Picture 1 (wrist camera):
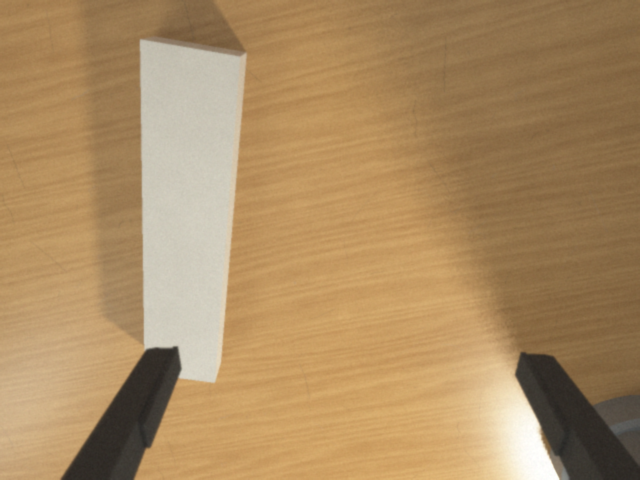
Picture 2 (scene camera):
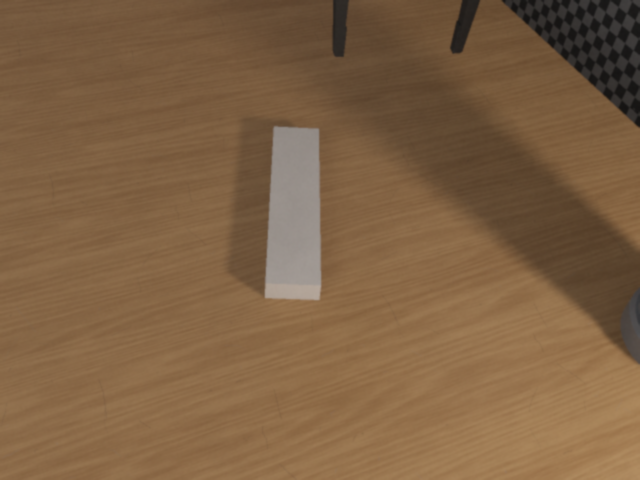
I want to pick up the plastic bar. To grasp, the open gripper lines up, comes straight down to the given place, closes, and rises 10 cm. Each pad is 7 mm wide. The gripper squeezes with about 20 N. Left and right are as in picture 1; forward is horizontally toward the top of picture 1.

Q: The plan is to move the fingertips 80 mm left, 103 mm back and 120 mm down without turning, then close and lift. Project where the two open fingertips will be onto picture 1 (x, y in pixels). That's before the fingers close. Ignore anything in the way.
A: [123, 353] and [263, 355]

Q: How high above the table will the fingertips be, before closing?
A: 8 mm

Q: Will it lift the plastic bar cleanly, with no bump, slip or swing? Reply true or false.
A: true

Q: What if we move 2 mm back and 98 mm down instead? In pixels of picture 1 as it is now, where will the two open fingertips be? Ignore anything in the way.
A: [245, 205] and [432, 207]

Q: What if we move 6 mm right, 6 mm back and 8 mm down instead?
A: [216, 354] and [526, 360]

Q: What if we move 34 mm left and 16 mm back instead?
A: [57, 404] and [371, 410]

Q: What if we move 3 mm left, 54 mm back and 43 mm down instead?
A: [225, 390] and [440, 394]

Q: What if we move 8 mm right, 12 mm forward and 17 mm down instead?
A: [224, 277] and [533, 282]

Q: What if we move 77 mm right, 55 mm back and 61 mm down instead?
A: [429, 362] and [627, 365]

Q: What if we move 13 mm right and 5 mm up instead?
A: [230, 371] and [580, 377]
